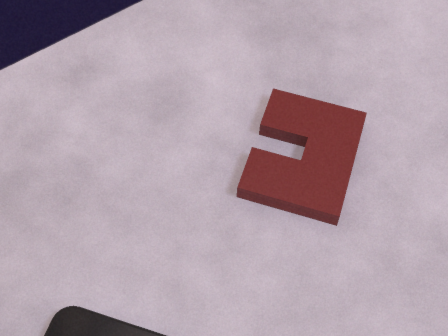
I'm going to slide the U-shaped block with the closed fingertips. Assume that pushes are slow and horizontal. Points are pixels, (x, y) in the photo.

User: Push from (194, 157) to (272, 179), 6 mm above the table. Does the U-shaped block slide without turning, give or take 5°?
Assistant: No
